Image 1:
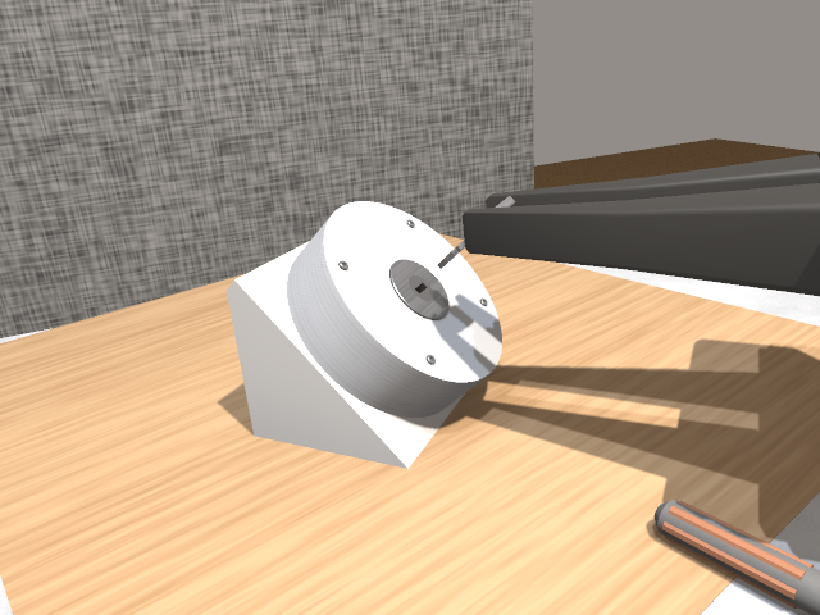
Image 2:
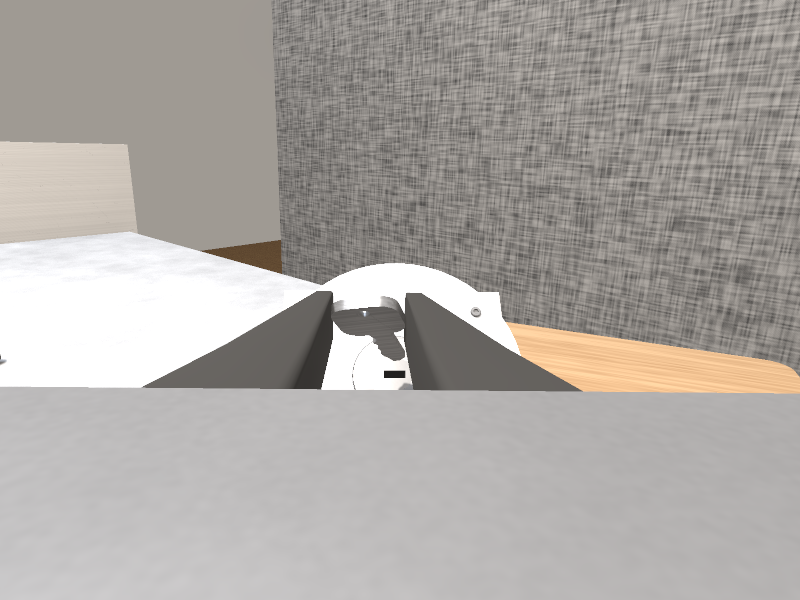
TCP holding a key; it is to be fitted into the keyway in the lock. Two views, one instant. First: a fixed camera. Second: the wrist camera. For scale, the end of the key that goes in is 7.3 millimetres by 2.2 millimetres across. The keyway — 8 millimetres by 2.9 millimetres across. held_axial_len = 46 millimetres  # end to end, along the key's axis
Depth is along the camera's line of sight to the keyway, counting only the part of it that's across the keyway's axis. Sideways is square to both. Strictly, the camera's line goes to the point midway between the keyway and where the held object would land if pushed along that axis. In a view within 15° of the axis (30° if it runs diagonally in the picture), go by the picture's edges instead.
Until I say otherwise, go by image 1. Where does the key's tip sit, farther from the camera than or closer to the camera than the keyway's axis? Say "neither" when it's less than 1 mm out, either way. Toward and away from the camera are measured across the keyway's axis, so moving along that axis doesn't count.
neither
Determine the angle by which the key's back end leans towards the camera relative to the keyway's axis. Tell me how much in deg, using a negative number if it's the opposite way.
16
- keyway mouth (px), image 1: (421, 288)
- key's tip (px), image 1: (440, 265)
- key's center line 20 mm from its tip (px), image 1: (466, 241)
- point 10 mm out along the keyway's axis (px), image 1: (435, 274)
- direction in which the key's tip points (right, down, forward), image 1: [-0.47, 0.44, 0.77]
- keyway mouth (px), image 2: (394, 374)
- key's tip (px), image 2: (396, 357)
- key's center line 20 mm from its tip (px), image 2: (382, 336)
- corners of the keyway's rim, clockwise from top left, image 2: (383, 370), (405, 370), (405, 377), (383, 378)
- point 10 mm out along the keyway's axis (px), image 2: (396, 364)
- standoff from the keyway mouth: 14.4 mm
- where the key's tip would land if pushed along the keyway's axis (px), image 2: (394, 371)
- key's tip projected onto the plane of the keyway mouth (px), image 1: (419, 286)
